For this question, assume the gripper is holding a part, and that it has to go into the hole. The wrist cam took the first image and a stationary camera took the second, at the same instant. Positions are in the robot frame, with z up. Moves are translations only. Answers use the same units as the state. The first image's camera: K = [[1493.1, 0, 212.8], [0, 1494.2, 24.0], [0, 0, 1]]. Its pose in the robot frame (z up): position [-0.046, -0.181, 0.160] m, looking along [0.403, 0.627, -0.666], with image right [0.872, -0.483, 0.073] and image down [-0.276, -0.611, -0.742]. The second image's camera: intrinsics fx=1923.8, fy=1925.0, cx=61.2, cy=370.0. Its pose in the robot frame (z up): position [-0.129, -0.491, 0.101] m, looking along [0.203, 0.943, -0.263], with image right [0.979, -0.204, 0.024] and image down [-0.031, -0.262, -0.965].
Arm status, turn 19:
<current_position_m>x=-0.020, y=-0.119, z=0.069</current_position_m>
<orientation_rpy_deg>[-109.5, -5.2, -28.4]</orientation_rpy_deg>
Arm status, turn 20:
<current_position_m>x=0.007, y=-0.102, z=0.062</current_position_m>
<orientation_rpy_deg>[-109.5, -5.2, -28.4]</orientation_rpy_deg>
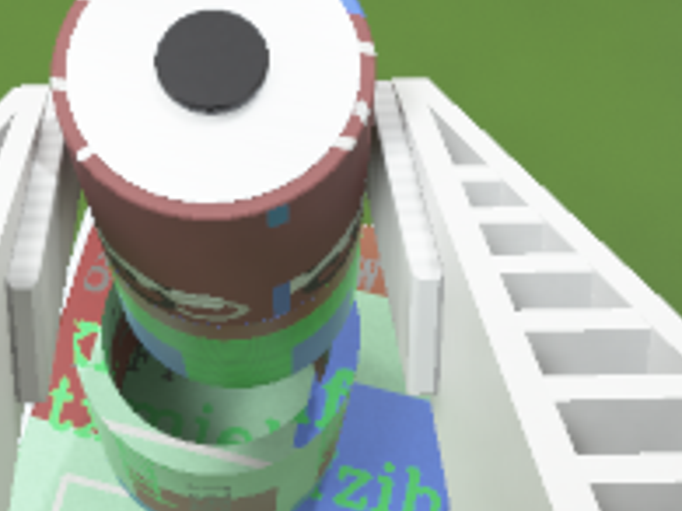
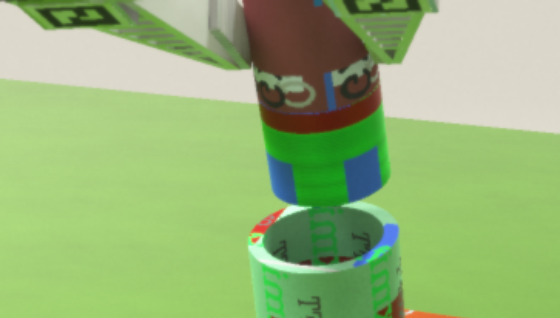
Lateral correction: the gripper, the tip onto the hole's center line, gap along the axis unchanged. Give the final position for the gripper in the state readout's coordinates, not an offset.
x=0.004, y=-0.103, z=0.061

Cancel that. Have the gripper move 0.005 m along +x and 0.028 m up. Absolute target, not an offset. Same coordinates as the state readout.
x=0.012, y=-0.102, z=0.090

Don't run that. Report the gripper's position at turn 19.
x=-0.020, y=-0.119, z=0.069
